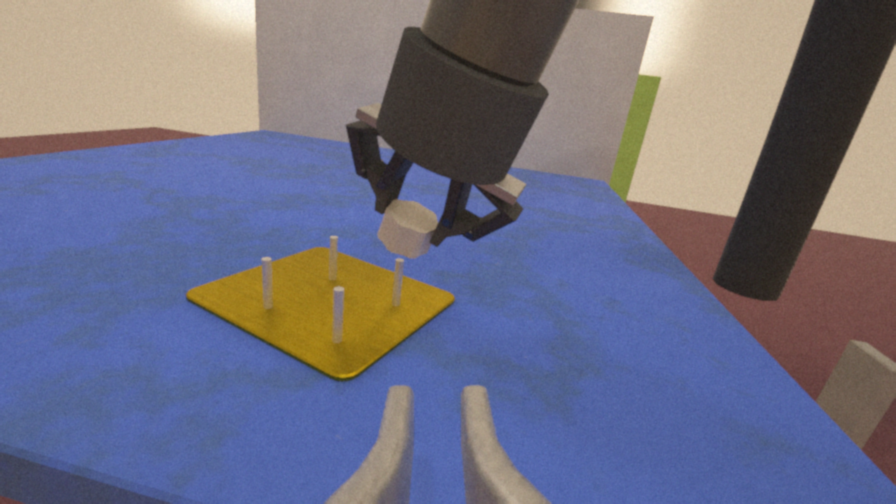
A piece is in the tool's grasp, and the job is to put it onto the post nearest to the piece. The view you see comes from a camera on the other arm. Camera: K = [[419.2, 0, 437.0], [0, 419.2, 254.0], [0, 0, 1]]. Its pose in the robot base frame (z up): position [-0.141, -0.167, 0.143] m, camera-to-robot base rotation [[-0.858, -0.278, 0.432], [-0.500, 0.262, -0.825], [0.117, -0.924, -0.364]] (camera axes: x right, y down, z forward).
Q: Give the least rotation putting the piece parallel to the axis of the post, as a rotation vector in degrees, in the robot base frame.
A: [5, 20, 0]

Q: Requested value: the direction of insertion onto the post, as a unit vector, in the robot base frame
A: [0.00, 0.00, -1.00]

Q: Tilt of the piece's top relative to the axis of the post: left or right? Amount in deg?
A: 14° right

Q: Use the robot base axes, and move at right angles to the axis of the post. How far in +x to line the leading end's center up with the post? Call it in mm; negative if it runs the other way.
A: 1.8

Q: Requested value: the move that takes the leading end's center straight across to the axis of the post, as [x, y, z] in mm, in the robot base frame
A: [1.8, -0.7, 0.0]

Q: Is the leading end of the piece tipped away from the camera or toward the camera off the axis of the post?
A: Away

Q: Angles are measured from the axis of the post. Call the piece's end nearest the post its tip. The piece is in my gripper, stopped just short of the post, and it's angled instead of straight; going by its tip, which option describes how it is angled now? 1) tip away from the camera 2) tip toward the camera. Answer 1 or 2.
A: 1

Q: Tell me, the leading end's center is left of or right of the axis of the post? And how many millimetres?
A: 1.2 mm right

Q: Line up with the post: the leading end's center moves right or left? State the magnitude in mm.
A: 1.2 mm left

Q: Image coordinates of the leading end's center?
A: [403, 240]

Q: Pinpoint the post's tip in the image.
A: [399, 260]

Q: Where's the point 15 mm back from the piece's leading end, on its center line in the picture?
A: [411, 222]

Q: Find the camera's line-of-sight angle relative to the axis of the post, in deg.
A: 67

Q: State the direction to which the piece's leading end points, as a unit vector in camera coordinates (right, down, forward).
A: [-0.36, 0.75, 0.55]

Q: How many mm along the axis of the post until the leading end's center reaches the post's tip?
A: 14.1 mm

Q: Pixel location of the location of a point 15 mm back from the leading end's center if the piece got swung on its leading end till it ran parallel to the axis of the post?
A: [405, 218]

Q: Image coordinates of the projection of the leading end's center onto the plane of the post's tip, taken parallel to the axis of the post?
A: [401, 261]
